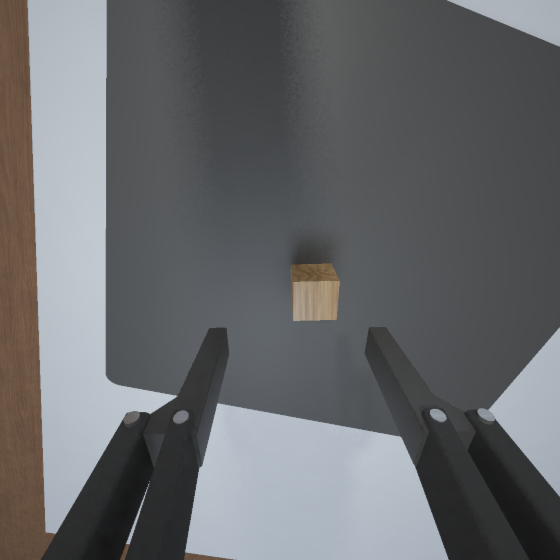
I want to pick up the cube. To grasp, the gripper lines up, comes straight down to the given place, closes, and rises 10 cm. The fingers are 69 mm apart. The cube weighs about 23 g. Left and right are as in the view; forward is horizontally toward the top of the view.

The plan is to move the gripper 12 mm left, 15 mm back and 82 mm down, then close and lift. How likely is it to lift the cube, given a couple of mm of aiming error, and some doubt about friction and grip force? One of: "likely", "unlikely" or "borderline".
unlikely
